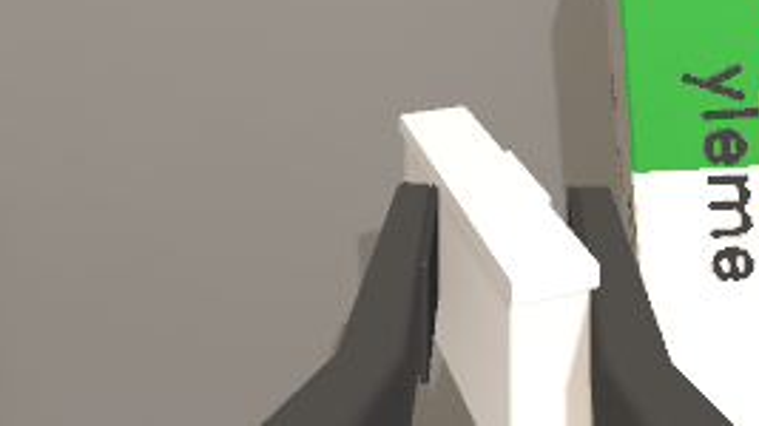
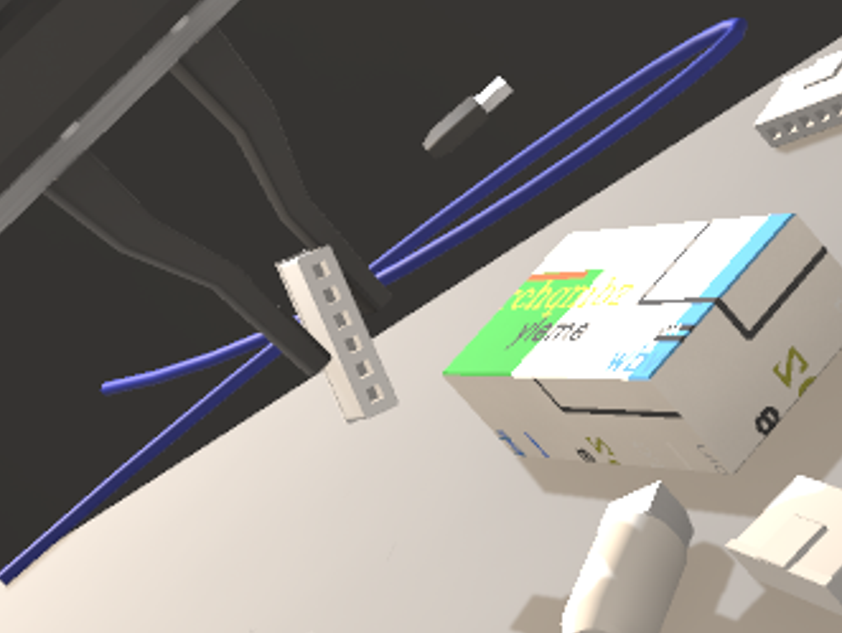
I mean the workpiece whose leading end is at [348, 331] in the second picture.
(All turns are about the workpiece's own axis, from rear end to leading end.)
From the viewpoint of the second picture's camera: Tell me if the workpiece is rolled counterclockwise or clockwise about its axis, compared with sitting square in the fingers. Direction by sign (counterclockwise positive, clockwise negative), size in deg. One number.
-21
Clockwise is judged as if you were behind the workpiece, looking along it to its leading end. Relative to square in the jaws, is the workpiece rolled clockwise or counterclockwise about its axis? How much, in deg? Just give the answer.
21 degrees counterclockwise
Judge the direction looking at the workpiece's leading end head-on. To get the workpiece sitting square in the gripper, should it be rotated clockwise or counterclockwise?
Counterclockwise
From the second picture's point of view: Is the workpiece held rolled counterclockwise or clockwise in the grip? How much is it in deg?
21 degrees clockwise
